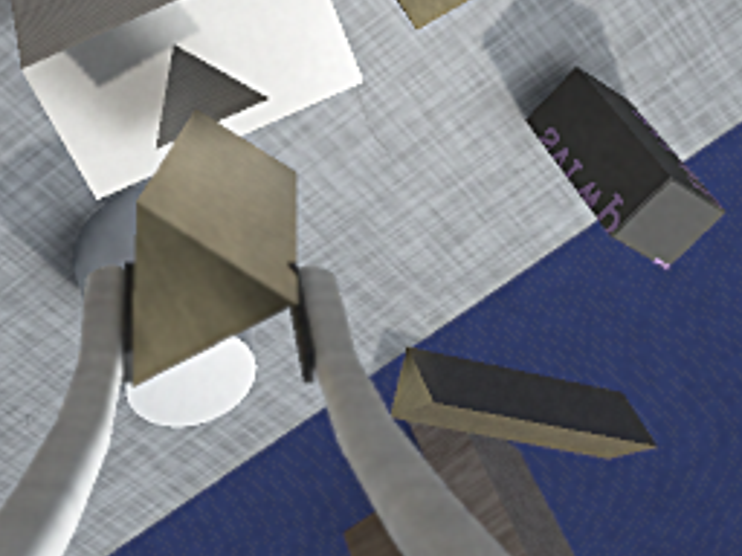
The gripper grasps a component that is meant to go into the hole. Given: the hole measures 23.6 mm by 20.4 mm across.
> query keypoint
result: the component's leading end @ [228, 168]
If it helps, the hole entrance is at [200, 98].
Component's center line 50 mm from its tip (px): [207, 234]
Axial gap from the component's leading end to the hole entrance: 18.0 mm
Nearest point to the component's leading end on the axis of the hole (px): [222, 159]
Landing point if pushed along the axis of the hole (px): [205, 107]
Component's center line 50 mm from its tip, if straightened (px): [312, 398]
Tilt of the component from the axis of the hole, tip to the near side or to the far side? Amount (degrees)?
Far side, 33.1 deg
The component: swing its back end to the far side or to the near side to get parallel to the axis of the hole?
Far side
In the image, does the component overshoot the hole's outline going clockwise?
No.
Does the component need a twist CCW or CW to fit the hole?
It needs a 5.4° twist CW.
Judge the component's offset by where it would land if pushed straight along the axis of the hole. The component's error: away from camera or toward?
Away from the camera.
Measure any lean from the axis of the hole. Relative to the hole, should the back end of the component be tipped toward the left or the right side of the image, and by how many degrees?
Toward the right side, 6.4 degrees
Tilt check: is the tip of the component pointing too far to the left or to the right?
right
